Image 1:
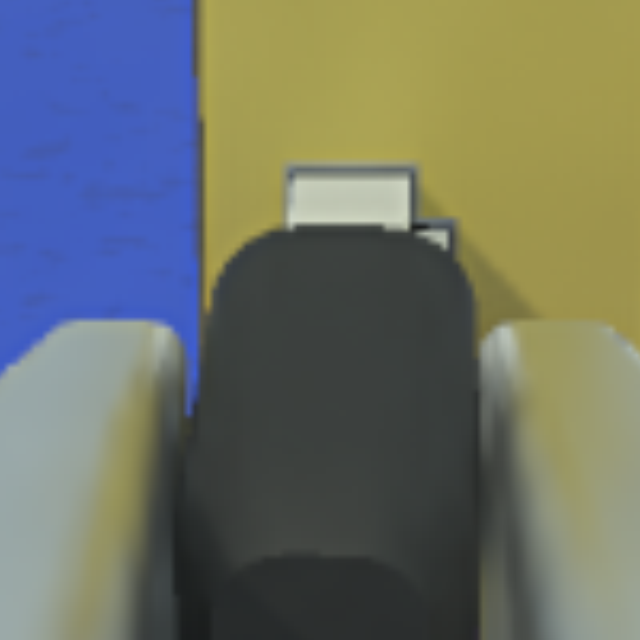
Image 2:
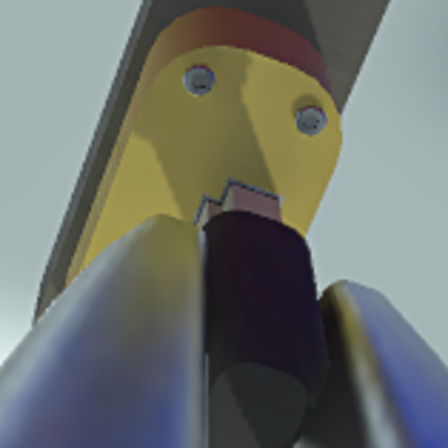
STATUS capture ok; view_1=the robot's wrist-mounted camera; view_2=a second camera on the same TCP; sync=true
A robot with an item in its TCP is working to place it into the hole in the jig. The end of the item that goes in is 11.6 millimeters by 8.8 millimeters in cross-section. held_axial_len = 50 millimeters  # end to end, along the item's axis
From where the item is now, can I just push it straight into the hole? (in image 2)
Yes. It's lined up and straight, so guide it straight in.
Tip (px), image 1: (351, 269)
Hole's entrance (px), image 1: (351, 267)
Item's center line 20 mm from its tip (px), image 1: (340, 407)
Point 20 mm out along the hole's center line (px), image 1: (340, 405)
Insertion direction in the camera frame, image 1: [0.03, -0.42, 0.91]
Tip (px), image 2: (239, 230)
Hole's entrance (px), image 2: (239, 230)
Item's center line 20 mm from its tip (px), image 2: (243, 294)
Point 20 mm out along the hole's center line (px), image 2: (243, 294)
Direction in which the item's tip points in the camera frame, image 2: [-0.03, -0.43, 0.90]
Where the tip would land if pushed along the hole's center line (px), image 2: (239, 230)
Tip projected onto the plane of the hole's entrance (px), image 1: (351, 267)
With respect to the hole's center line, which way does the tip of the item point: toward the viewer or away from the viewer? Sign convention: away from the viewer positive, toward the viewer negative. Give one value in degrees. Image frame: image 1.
0
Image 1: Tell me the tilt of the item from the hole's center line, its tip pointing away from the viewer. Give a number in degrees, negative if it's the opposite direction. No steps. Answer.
0
